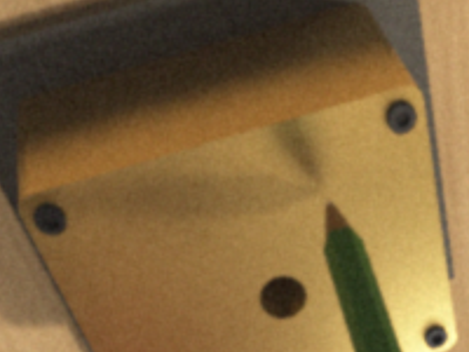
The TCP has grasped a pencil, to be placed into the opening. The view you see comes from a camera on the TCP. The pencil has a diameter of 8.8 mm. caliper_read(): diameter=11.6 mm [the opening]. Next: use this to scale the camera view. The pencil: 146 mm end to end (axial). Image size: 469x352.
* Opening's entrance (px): (283, 297)
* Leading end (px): (327, 197)
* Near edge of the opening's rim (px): (275, 277)
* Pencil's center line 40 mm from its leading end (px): (363, 308)
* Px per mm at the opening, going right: 4.1
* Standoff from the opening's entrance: 2 mm
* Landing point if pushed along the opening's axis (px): (325, 193)
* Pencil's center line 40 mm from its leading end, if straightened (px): (368, 298)
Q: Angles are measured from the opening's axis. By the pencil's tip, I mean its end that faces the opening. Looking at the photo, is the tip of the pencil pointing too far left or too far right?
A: It's pointing too far right.
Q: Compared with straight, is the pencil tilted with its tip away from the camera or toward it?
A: It's tilted with its tip toward the camera.
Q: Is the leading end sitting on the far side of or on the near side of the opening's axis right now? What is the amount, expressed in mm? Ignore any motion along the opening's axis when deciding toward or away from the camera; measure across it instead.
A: Near side, 21 mm
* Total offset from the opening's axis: 27 mm
